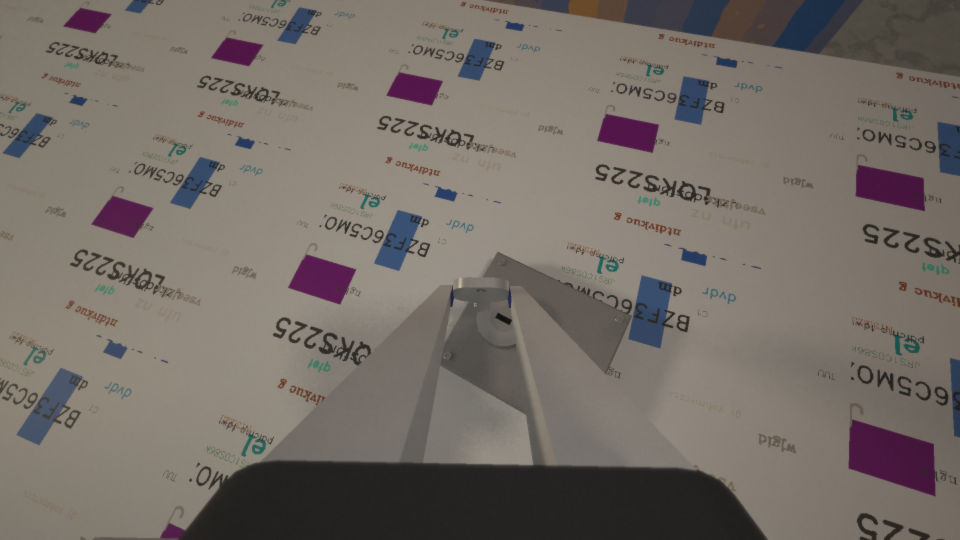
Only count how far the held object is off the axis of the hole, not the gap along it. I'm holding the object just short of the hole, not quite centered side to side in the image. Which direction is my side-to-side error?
Leftward.
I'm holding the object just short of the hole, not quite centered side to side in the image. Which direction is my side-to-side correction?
Rightward.
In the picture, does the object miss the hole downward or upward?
It misses downward in the picture.
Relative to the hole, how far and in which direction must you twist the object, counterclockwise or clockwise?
Twist it 28° clockwise.
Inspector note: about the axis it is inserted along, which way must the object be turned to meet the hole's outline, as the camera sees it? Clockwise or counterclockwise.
clockwise
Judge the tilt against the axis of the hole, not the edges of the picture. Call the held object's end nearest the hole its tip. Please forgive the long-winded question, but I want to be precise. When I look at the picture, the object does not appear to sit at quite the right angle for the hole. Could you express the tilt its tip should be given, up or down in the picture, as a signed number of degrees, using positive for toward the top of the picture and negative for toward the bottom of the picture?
-2°
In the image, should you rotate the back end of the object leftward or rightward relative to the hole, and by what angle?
Leftward, 4°
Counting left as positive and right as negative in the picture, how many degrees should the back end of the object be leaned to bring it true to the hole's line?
4°
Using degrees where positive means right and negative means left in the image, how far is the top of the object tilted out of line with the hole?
4°
